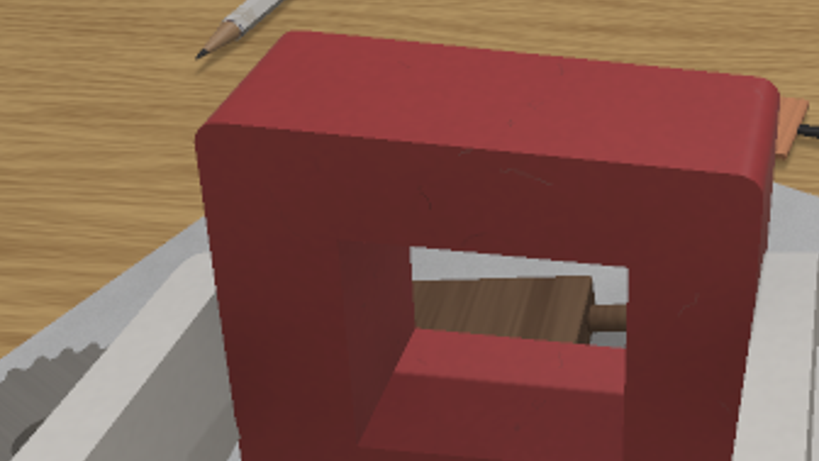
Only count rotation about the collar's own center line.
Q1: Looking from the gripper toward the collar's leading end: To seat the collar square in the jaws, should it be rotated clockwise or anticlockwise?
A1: Anticlockwise
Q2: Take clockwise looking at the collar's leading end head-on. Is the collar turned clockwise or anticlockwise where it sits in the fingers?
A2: Anticlockwise
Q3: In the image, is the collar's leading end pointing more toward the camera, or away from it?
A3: Away
